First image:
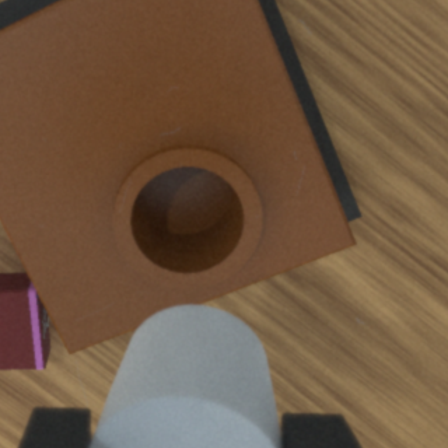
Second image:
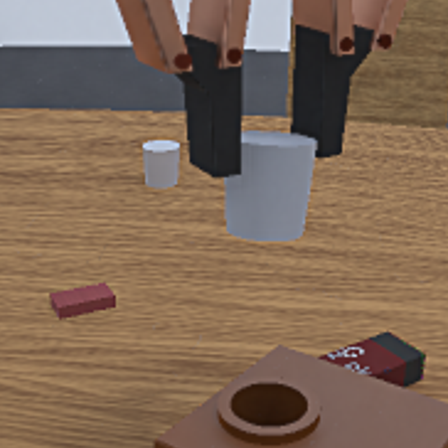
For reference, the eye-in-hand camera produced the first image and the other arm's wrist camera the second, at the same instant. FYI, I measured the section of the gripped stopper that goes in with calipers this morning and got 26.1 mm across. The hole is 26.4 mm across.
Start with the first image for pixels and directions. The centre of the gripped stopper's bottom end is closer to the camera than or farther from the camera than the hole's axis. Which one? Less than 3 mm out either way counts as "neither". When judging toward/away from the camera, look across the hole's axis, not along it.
farther
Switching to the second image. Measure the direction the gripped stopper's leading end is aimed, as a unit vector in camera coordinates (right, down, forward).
[-0.08, 0.93, 0.35]
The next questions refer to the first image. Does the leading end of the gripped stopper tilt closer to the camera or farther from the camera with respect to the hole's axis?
closer
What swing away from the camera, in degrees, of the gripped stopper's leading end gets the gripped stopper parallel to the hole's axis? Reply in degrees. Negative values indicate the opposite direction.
5
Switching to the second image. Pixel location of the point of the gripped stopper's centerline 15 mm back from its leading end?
(267, 183)
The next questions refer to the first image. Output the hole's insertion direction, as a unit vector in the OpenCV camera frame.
[0.12, -0.31, 0.94]
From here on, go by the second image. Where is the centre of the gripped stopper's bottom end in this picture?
(264, 231)
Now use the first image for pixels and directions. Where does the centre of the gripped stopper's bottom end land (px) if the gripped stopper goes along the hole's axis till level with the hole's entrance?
(184, 245)
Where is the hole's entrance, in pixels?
(186, 221)
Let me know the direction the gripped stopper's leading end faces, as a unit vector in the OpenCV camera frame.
[0.21, -0.40, 0.89]
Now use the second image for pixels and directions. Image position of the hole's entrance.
(269, 404)
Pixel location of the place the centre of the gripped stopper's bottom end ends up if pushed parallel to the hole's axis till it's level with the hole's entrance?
(260, 394)
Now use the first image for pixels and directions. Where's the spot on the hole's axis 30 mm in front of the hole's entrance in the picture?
(191, 267)
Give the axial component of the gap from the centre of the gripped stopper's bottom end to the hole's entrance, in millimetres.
60.3
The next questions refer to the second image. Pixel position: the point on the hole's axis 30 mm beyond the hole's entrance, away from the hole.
(271, 326)
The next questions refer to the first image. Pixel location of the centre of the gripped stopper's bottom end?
(195, 366)
